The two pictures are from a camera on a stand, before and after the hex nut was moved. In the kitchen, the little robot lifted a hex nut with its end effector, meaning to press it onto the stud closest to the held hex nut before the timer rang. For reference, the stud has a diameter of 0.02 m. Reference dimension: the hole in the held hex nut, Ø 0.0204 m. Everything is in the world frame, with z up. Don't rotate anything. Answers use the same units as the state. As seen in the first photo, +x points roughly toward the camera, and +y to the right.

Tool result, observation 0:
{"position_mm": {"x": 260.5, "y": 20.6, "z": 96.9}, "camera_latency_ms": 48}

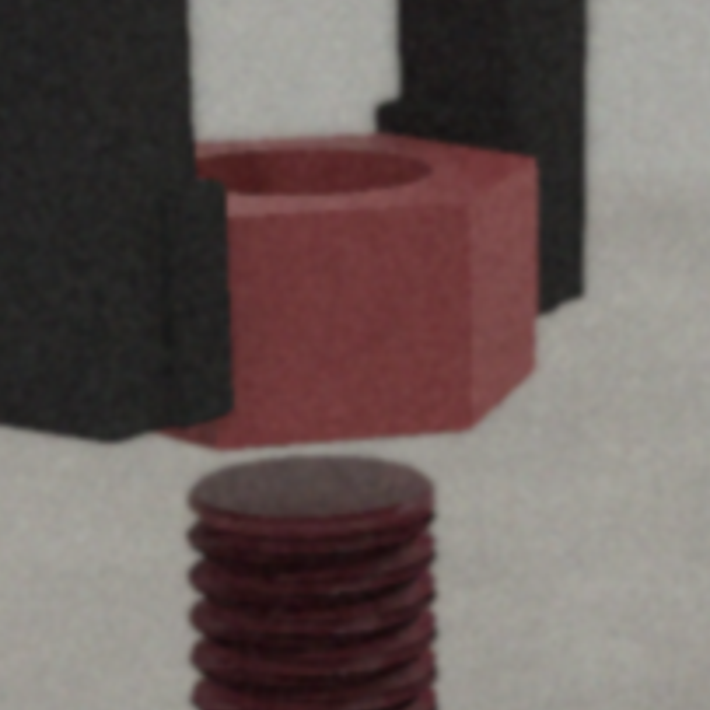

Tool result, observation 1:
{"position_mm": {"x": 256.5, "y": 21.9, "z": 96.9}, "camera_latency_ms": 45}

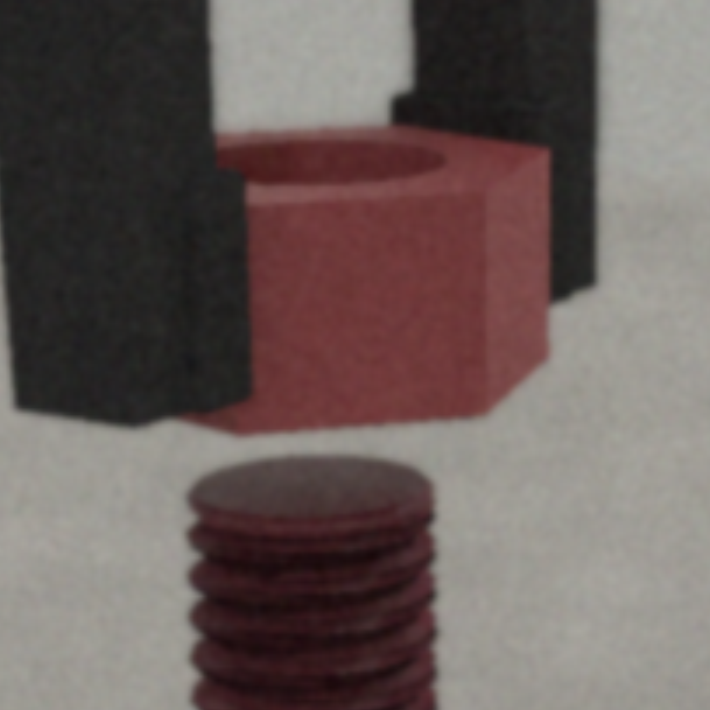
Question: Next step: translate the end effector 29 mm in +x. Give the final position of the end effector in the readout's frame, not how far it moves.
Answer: {"x": 285.5, "y": 21.9, "z": 96.9}
